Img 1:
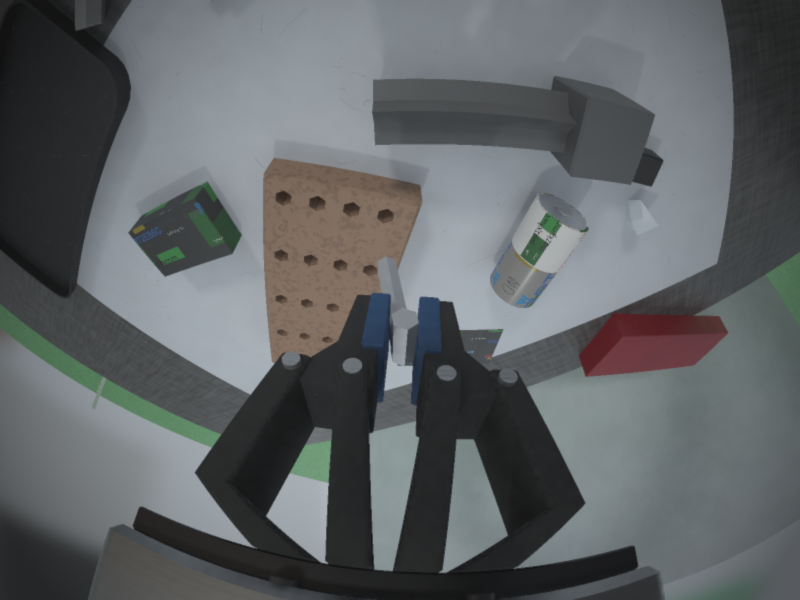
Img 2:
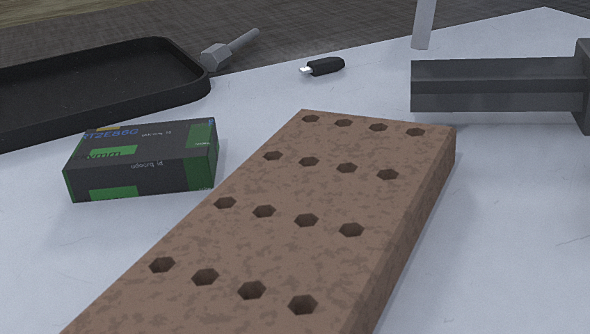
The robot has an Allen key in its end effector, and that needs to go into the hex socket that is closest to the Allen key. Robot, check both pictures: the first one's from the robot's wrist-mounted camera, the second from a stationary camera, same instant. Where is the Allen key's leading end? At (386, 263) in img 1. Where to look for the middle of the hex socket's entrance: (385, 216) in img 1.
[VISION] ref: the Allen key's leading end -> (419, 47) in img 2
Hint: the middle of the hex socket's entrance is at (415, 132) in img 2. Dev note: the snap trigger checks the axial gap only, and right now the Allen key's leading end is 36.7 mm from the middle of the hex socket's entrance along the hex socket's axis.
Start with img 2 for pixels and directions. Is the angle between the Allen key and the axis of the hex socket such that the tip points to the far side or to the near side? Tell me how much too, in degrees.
near side, 2 degrees
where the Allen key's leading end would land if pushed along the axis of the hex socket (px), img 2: (417, 129)
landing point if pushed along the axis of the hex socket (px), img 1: (387, 211)

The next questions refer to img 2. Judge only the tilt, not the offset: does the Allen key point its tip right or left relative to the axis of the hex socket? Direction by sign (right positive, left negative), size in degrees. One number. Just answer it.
-8

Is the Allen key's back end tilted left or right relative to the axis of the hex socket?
right
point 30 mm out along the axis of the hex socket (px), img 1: (384, 257)

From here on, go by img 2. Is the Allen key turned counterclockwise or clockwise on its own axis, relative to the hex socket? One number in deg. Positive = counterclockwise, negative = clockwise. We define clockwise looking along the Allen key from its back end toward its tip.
+13

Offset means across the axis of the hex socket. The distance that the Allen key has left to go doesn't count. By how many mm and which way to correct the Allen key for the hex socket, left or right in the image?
0.9 mm left

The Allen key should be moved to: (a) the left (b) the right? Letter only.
a

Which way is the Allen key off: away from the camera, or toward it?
away

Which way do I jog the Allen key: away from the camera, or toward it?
toward
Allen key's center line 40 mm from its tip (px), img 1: (402, 345)
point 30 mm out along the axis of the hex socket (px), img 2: (416, 66)
